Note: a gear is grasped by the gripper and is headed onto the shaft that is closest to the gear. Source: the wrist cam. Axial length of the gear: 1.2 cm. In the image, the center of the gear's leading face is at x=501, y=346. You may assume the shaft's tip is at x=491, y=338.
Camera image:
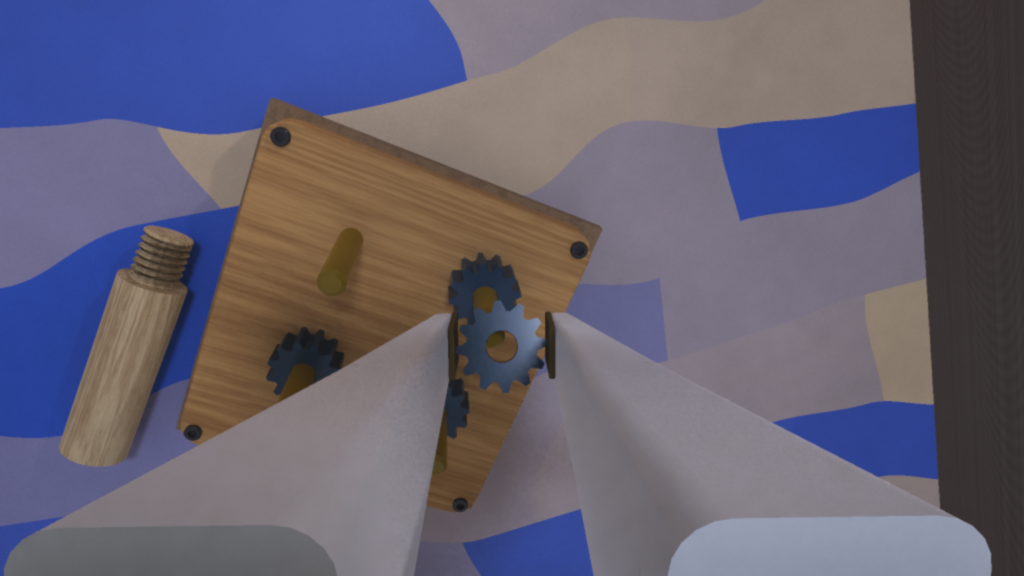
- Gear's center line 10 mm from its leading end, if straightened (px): x=505, y=363

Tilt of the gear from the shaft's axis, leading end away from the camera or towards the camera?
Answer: Away

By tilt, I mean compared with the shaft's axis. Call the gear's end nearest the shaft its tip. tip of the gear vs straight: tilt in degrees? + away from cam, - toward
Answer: +26°
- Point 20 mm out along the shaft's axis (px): x=497, y=371
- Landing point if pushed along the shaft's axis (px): x=500, y=337

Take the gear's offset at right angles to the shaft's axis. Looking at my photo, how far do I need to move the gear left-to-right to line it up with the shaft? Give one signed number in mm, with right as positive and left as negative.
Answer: -2.4 mm

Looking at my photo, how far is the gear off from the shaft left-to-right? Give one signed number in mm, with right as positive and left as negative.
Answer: +2.4 mm
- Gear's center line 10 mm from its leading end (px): x=501, y=346
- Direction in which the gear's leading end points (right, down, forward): [-0.02, 0.08, 1.00]
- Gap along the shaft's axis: 5.4 mm
